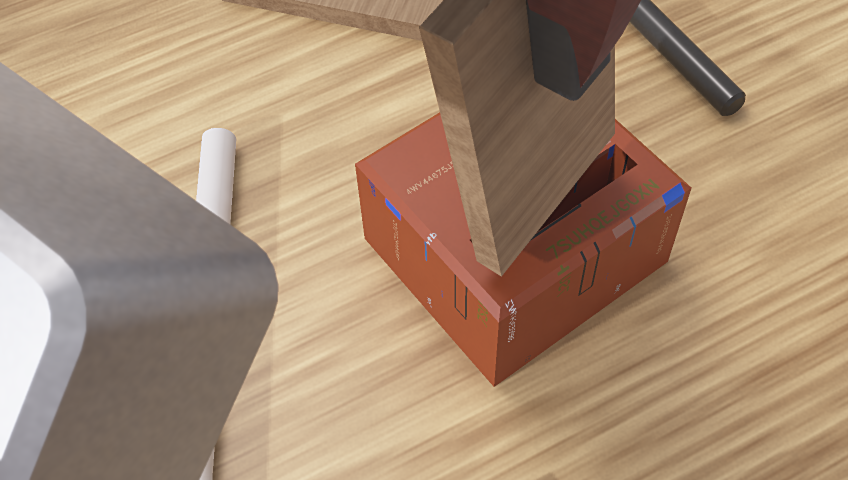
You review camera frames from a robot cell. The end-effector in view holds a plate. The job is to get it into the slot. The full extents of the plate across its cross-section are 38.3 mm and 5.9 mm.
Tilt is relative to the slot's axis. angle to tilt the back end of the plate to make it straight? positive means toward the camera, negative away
-6°
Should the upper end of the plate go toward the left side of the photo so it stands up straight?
No
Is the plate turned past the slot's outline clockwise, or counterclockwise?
counterclockwise
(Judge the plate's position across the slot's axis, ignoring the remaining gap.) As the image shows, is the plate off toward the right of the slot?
No
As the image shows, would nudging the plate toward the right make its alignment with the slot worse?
No
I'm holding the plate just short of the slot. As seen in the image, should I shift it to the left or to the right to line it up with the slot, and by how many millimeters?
To the right, 1.7 mm
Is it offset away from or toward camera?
Toward
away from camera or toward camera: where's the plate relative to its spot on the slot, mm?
toward camera, 4.3 mm
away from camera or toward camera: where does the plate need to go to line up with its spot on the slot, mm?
away from camera, 4.3 mm
